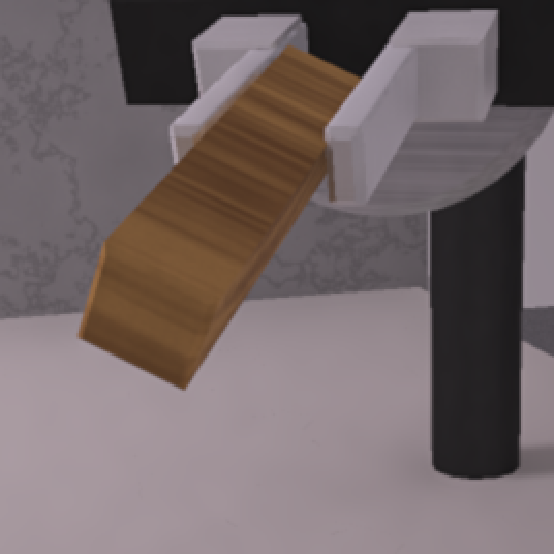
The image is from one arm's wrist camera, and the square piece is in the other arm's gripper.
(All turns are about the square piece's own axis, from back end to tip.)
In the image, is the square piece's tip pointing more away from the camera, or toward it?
toward
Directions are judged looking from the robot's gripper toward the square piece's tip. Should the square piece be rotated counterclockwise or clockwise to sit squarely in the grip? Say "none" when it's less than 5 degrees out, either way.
clockwise
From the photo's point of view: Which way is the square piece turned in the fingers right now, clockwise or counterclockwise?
clockwise
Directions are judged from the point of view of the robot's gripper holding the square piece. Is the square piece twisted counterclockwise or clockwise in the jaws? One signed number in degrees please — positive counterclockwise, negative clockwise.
26
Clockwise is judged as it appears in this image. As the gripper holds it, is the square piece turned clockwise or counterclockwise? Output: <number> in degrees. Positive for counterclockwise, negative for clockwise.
-26
